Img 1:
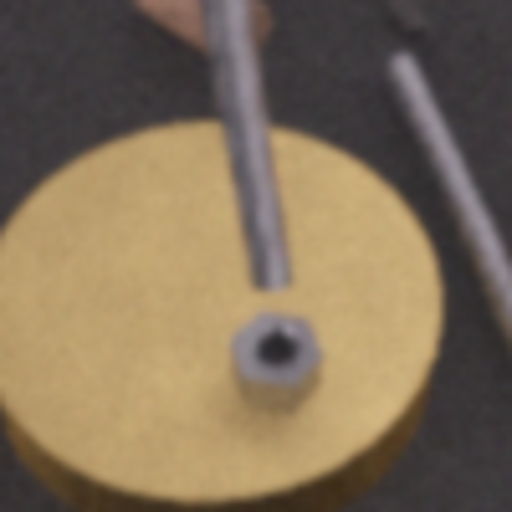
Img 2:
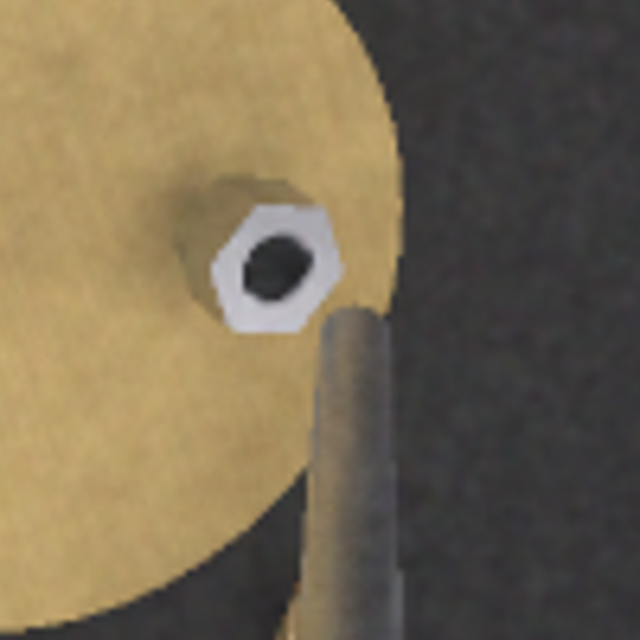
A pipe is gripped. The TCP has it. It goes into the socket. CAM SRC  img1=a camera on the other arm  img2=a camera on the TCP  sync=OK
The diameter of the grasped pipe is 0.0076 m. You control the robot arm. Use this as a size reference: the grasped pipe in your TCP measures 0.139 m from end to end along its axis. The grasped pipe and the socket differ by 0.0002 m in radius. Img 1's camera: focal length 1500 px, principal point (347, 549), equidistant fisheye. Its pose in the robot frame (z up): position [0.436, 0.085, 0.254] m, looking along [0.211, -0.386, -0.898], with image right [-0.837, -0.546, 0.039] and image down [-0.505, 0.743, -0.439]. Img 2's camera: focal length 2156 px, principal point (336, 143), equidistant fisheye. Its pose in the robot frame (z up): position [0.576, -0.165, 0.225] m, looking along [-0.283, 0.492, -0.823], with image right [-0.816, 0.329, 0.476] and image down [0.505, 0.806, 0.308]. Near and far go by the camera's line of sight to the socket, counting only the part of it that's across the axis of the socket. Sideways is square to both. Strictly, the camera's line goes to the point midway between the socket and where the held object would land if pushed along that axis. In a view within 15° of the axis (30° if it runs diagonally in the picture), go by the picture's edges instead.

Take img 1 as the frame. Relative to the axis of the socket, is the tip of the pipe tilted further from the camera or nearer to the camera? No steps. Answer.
nearer

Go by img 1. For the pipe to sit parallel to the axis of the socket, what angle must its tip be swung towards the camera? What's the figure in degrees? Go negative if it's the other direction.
-29

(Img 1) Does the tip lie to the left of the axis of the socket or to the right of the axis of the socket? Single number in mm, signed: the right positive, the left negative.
-0.7

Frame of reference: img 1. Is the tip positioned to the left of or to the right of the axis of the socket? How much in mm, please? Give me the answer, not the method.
left, 0.7 mm

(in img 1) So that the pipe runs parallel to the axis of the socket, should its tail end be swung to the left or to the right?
right

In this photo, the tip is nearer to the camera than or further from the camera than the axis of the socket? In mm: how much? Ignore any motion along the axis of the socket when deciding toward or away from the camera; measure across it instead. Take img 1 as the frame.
further, 0.4 mm

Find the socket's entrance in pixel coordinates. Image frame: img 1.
(276, 347)

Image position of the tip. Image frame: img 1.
(272, 283)

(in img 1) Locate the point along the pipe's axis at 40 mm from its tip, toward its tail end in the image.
(233, 58)

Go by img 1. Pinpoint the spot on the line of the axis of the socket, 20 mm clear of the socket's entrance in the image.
(276, 281)

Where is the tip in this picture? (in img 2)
(355, 340)

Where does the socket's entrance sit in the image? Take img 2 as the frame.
(277, 269)

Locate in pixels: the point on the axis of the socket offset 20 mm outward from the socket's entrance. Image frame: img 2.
(365, 338)

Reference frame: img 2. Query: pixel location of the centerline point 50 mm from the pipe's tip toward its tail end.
(350, 528)

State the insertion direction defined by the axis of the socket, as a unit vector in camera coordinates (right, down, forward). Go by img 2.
[-0.48, -0.31, 0.82]

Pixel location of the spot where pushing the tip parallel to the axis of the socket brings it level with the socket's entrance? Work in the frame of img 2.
(272, 274)

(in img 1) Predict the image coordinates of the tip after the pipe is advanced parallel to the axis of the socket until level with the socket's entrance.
(272, 345)
